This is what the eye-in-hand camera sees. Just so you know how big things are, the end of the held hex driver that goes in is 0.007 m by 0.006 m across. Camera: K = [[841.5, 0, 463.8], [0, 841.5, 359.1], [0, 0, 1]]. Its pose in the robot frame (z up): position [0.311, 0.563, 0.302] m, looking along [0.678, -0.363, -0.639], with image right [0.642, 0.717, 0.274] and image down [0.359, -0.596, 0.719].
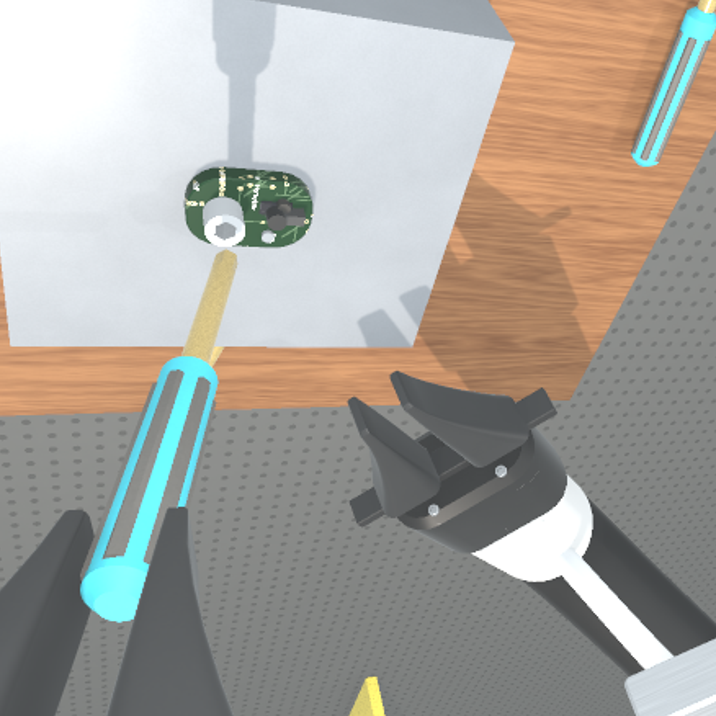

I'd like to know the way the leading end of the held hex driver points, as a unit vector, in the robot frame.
[0.31, -0.06, -0.95]
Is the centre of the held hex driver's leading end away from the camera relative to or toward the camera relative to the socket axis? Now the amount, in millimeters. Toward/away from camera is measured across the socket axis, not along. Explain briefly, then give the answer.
Leading end at (227,258), socket at (225,231)
Gap along the axis ≈ 9.7 mm
Pushed straight in, it lands at (224,239)
Its miss has a component of 7.8 px away from the camera
Scale that way ≈ 2.54 px/mm
Offset = 7.8 / 2.54 = 3.1 mm
Answer: away, 3.1 mm
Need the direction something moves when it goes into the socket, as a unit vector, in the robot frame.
[0.00, 0.00, -1.00]
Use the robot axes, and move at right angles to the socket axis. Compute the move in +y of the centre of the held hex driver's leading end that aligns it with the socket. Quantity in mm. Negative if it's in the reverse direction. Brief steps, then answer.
Move right ≈ 0.6 mm, along [0.73, 0.68, 0.00]
Move away from the camera ≈ -3.1 mm, along [0.68, -0.73, 0.00]
y: 0.6 × 0.68 + -3.1 × -0.73 = 2.7 mm
Answer: 2.7
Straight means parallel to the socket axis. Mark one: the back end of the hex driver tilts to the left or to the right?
left
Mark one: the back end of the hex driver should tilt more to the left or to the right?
right
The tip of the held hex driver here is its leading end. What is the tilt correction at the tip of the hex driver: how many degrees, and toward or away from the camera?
15° toward the camera
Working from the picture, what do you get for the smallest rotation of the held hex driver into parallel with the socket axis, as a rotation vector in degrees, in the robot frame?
[3, 18, 0]
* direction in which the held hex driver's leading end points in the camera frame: [-0.10, -0.53, 0.84]
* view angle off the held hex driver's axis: 27 degrees
